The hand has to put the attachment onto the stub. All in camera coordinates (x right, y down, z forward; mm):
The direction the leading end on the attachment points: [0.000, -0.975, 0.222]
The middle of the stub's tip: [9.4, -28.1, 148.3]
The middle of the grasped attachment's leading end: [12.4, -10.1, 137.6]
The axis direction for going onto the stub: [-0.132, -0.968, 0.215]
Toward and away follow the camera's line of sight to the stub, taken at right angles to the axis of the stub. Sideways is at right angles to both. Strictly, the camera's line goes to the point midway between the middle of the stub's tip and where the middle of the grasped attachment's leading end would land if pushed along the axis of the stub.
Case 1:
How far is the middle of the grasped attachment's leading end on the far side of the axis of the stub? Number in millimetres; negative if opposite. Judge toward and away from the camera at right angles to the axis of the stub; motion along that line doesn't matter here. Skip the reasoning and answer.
-6.5
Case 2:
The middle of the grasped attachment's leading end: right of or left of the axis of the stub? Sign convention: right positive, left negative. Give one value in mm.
1.2
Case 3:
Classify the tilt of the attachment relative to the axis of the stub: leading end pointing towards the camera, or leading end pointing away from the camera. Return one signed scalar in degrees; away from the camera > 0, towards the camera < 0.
1
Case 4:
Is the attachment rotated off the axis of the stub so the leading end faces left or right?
right
